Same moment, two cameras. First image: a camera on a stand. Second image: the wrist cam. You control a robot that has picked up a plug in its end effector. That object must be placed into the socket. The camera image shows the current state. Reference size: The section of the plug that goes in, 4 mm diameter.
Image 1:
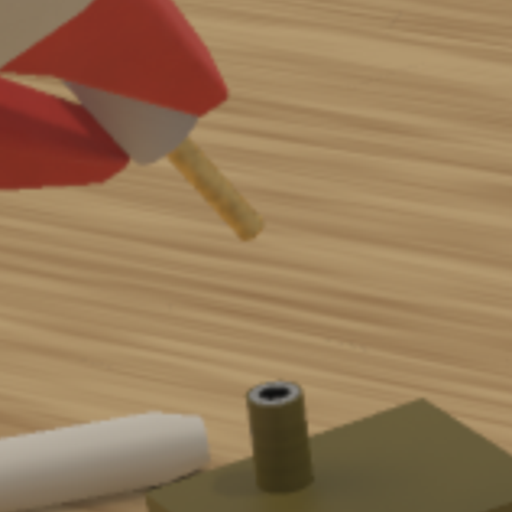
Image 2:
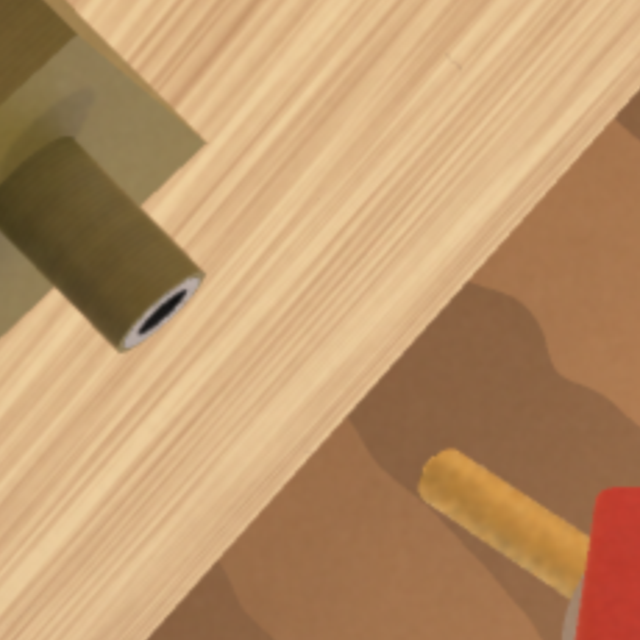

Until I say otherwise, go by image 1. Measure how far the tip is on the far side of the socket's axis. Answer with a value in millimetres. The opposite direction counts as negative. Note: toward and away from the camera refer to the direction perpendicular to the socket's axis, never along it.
6.0
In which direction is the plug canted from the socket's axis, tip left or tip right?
Right
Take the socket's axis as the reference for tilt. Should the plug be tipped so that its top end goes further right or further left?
right
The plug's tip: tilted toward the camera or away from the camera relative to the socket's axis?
Away
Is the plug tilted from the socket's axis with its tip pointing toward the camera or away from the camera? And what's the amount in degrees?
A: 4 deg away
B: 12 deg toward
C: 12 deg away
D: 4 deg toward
A
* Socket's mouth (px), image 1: [274, 393]
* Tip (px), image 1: [255, 232]
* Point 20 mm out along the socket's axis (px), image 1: [257, 255]
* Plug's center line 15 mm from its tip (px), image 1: [182, 151]
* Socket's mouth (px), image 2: [161, 312]
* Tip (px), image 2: [435, 471]
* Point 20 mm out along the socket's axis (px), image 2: [367, 522]
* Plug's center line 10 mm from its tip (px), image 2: [536, 539]
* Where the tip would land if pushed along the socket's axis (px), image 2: [227, 260]
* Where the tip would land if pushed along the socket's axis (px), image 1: [272, 374]
